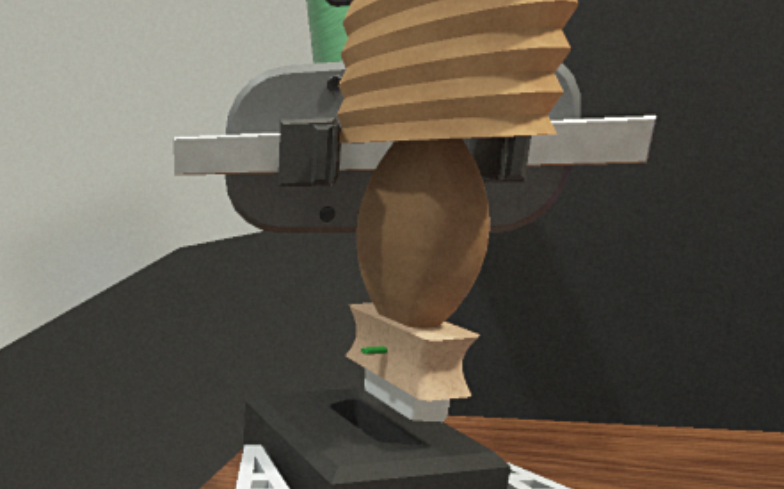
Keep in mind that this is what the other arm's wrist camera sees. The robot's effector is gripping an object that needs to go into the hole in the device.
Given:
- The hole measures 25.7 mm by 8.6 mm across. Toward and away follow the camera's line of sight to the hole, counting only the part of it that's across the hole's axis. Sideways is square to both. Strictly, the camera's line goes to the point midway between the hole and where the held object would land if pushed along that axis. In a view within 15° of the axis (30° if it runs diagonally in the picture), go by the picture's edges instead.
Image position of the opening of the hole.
(369, 420)

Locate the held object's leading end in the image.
(399, 402)

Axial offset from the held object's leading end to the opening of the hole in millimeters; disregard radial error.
5 mm

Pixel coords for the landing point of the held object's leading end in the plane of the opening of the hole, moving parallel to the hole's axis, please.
(396, 427)

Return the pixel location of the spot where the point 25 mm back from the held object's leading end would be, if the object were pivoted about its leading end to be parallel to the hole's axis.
(415, 275)

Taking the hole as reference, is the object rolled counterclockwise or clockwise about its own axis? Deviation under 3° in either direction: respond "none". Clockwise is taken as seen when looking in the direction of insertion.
none

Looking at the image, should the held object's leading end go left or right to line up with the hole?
left

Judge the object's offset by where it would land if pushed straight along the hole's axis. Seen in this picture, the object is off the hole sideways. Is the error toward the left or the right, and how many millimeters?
Toward the right, 5 mm

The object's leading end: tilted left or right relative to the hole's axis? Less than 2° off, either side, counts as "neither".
neither
